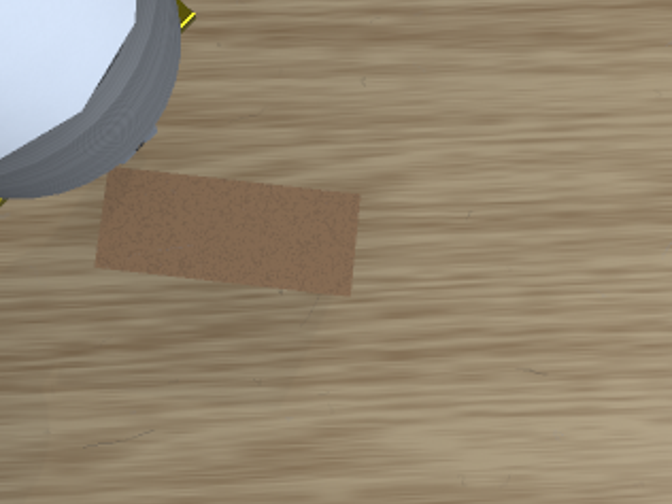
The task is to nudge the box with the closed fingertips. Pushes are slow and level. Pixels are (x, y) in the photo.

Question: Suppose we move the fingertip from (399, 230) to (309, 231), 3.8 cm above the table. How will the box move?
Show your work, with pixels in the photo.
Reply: In the photo, it goes mostly left.
The center of mass is at (232, 234).
The push's line passes through the center of mass.
Pushing left, through the center of mass, slides it with almost no turn.
Answer: It slides along with almost no turn.
